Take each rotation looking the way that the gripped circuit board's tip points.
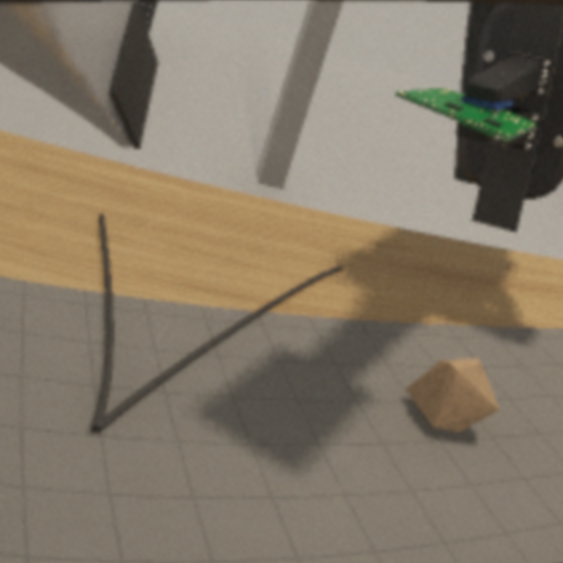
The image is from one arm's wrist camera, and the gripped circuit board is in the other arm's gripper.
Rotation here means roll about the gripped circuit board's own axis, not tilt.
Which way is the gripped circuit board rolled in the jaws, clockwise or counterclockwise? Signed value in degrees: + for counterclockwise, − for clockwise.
8.5
